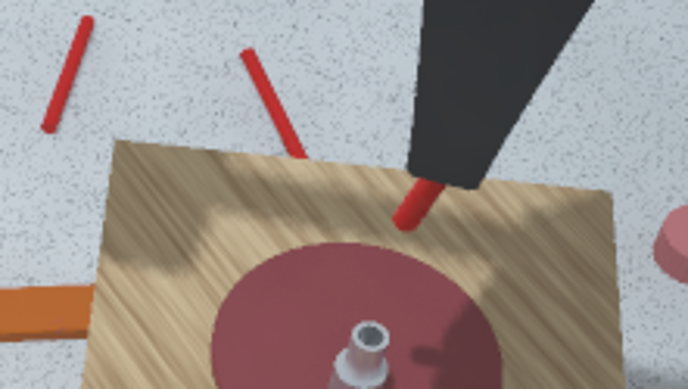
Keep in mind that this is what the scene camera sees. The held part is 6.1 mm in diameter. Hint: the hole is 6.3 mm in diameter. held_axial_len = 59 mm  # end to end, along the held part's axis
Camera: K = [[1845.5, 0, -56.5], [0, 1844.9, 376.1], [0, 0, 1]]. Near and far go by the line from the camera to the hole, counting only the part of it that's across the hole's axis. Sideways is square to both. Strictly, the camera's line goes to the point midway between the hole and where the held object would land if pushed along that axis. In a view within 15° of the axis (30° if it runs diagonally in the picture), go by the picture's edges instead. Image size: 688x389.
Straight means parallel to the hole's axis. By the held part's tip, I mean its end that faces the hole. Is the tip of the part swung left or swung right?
It's swung left.

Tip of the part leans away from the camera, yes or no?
Yes

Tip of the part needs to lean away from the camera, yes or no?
No

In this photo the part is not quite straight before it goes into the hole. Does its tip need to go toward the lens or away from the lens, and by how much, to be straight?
Toward the lens, 9°

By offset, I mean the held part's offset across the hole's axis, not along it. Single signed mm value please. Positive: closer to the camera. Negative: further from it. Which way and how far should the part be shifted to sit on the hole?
3.0

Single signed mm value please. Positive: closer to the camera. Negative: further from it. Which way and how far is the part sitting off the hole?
-3.0
